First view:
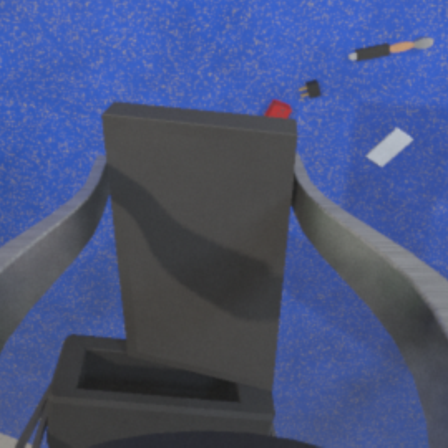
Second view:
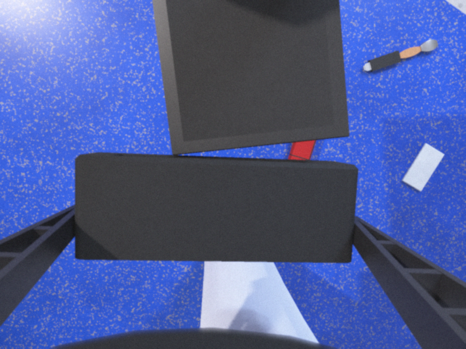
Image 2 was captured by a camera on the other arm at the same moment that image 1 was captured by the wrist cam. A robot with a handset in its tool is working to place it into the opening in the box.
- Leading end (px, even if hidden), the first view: (199, 360)
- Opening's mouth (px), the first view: (161, 374)
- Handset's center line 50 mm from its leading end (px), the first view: (198, 285)
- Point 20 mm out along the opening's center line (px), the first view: (165, 346)
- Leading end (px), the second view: (258, 145)
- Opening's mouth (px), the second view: (214, 158)
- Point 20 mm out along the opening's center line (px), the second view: (216, 105)
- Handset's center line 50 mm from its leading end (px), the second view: (245, 16)
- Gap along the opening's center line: 5.4 mm
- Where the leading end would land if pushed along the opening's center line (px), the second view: (258, 159)
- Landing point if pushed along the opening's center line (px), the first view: (197, 367)
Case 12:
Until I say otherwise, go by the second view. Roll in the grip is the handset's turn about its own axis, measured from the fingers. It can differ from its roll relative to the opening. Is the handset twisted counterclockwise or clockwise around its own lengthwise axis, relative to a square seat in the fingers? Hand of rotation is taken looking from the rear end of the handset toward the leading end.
Clockwise
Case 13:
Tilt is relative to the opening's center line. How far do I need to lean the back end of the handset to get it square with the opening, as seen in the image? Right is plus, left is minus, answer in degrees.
9°
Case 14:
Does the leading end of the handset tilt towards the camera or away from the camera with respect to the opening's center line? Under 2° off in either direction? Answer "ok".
ok
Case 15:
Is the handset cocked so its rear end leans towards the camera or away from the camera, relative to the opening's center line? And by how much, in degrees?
Towards, 1°
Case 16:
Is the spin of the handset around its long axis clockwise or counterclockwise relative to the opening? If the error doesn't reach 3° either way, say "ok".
Clockwise
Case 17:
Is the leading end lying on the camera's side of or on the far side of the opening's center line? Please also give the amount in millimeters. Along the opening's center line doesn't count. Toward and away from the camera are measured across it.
Far side, 5.7 mm
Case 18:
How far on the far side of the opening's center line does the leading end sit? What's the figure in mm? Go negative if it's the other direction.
5.7
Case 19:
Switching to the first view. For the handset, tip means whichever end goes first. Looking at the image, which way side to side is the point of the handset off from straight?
Right
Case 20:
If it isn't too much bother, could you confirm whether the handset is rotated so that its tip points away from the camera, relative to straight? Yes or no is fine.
Yes
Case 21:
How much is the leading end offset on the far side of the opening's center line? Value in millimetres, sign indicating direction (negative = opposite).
7.2
